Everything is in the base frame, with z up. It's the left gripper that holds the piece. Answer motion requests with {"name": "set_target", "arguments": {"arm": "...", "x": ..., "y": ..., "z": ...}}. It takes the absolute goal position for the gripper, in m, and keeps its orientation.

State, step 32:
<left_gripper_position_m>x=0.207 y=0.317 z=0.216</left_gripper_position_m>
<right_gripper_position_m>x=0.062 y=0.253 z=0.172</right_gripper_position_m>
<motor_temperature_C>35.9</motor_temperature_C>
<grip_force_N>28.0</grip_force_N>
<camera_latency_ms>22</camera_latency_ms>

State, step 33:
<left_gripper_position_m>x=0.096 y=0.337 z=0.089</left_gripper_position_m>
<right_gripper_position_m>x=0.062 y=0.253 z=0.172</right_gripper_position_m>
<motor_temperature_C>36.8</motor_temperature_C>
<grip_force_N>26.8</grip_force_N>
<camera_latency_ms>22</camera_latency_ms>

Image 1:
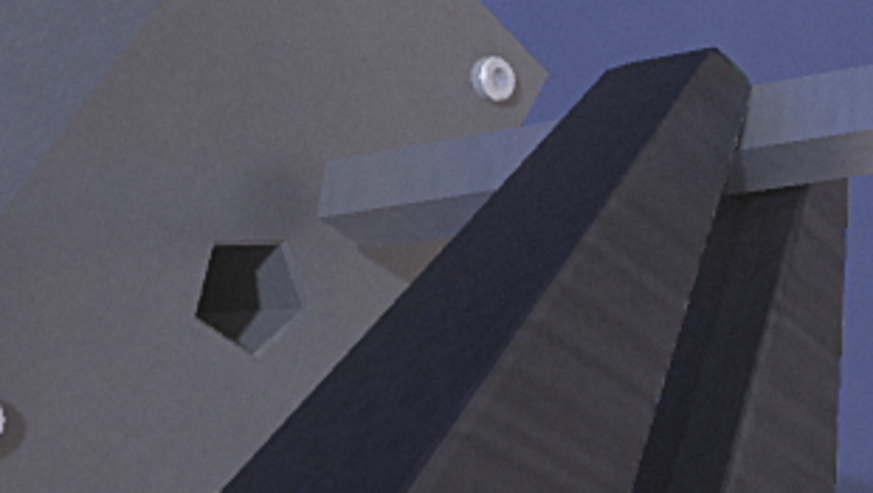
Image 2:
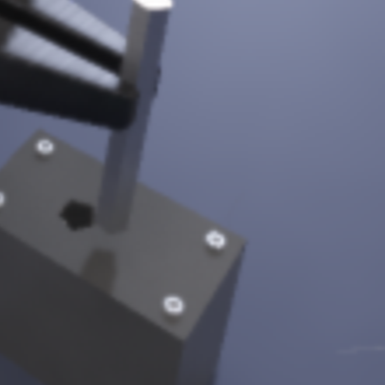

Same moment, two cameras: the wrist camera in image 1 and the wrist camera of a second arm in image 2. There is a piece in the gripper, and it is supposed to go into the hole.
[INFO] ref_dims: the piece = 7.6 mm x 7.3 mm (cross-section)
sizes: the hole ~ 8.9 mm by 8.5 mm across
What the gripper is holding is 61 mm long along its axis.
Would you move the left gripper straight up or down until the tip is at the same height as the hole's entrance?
{"name": "set_target", "arguments": {"arm": "left", "x": 0.096, "y": 0.337, "z": 0.085}}
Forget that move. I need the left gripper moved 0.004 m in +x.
{"name": "set_target", "arguments": {"arm": "left", "x": 0.100, "y": 0.337, "z": 0.089}}
